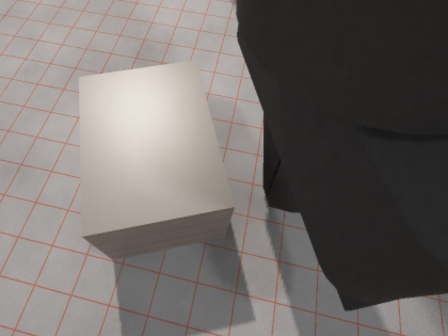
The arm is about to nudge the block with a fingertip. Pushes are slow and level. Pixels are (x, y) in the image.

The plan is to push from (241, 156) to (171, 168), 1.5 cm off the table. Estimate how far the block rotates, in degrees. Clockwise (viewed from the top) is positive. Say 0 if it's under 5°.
0
